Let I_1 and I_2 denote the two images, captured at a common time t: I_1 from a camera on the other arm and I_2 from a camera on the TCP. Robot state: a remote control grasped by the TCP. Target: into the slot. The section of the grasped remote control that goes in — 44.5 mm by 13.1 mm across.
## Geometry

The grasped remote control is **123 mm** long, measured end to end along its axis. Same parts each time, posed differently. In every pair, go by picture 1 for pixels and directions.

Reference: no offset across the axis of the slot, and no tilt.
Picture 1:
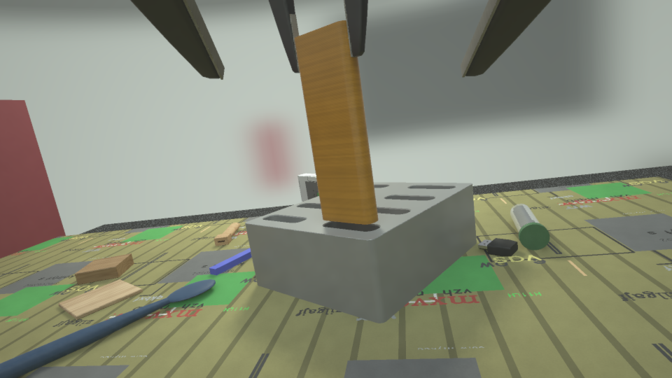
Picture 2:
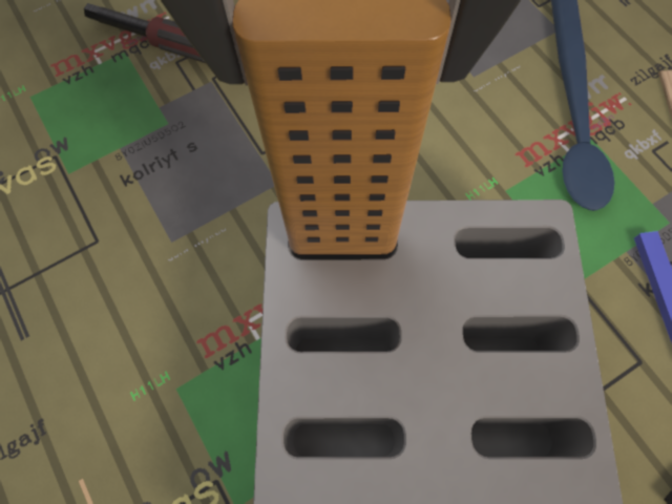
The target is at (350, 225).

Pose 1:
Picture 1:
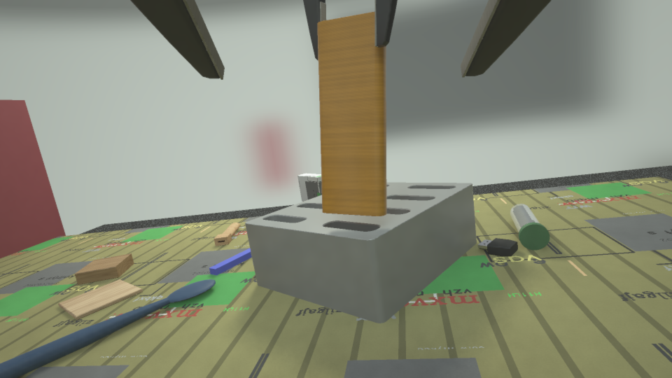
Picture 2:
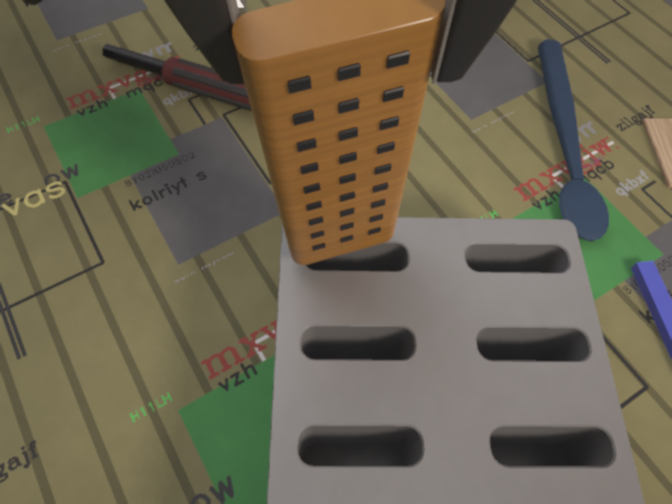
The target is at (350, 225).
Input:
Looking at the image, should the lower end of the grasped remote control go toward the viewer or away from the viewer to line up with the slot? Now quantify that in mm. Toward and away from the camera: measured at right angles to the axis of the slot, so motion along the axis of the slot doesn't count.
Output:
away, 6.0 mm
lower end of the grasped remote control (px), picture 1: (353, 213)
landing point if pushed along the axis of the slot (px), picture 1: (355, 227)
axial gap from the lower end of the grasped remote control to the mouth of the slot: 10.0 mm

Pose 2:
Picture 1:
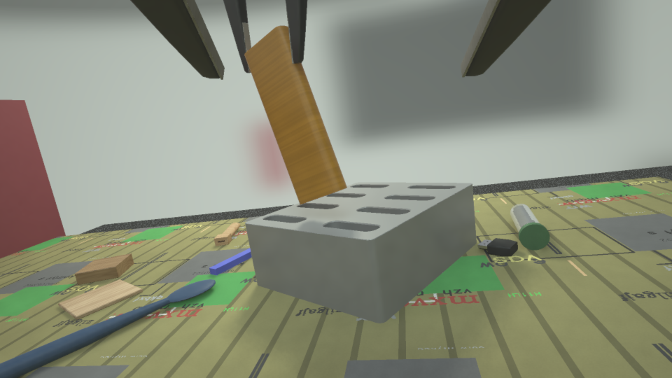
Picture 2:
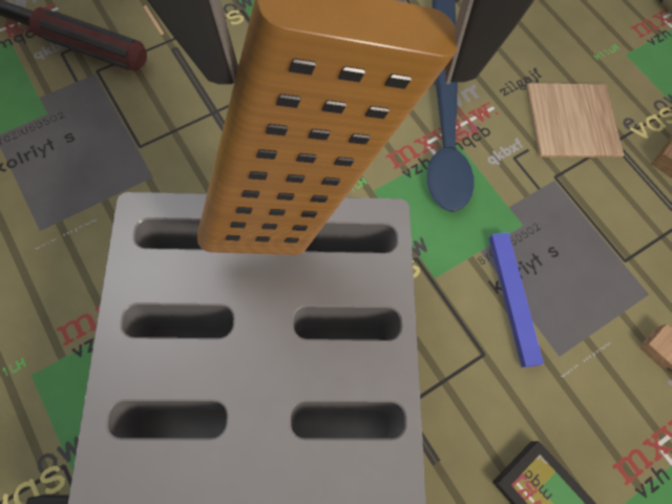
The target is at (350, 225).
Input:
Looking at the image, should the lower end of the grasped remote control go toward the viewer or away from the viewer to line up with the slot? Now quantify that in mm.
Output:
toward, 27.9 mm
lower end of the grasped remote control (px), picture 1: (322, 196)
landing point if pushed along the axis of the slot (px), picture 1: (326, 218)
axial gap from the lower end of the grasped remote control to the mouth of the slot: 17.4 mm

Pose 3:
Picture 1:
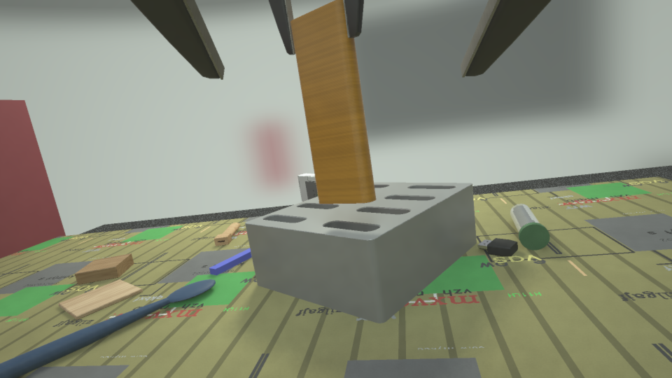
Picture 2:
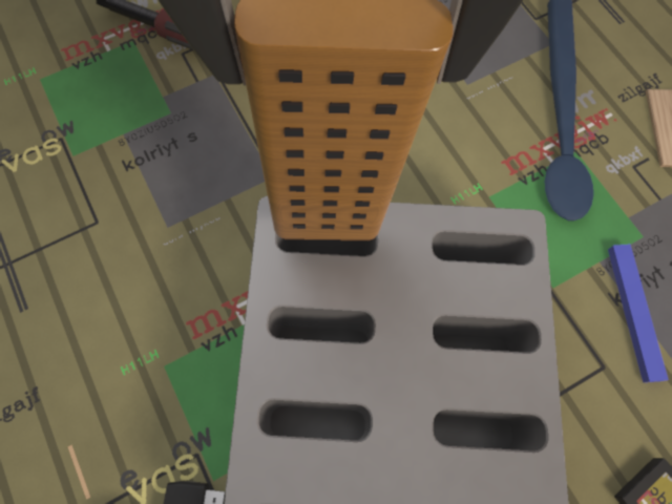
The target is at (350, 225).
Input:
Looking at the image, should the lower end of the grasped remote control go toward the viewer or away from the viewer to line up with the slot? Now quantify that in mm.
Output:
toward, 0.2 mm
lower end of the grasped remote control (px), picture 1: (346, 201)
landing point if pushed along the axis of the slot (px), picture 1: (350, 225)
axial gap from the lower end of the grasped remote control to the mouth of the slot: 17.1 mm

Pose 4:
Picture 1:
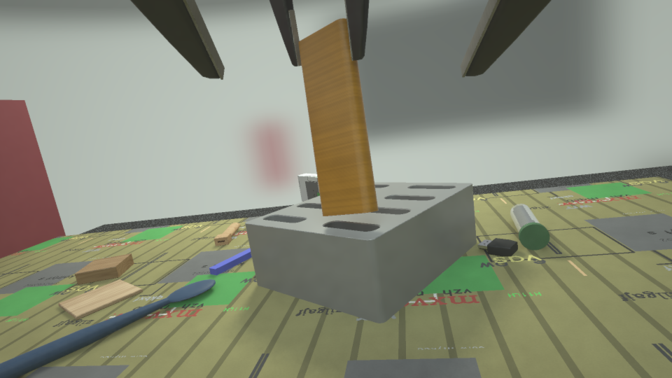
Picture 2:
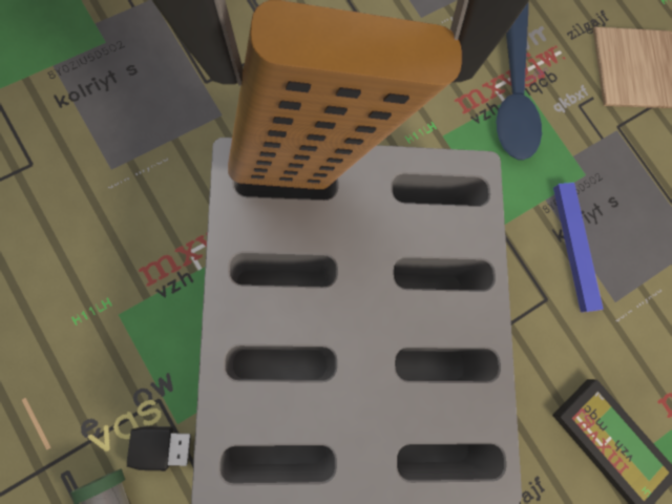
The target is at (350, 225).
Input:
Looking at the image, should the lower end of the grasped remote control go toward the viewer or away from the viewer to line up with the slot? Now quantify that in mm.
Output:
away, 2.9 mm
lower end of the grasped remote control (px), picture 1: (349, 213)
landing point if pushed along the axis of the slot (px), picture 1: (351, 226)
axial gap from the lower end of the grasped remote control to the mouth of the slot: 9.4 mm

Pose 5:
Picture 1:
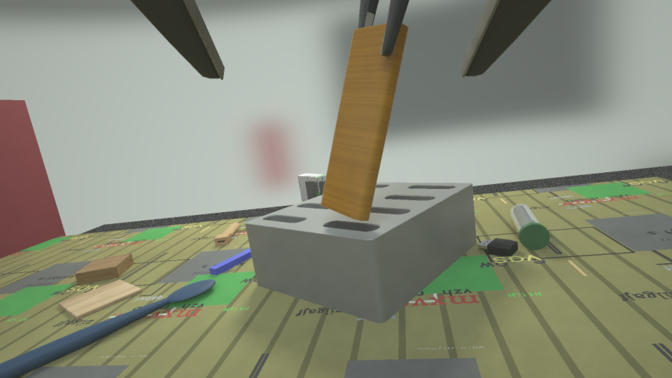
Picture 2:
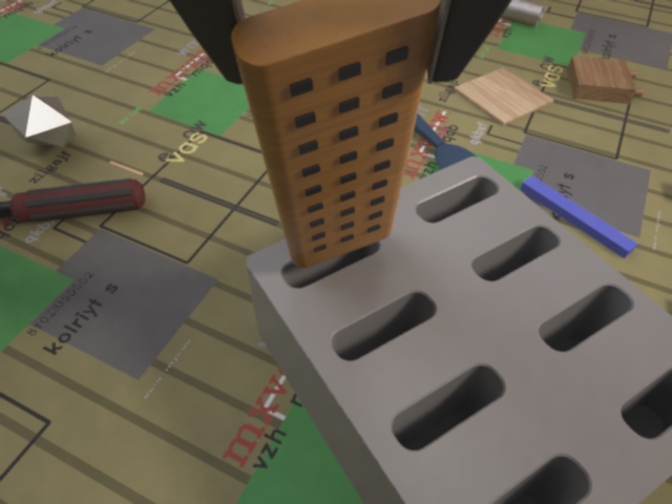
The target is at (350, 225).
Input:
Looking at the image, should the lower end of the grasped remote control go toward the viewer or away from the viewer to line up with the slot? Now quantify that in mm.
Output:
toward, 3.0 mm
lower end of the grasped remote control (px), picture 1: (343, 212)
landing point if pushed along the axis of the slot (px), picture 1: (345, 225)
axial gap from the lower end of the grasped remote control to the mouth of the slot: 9.3 mm
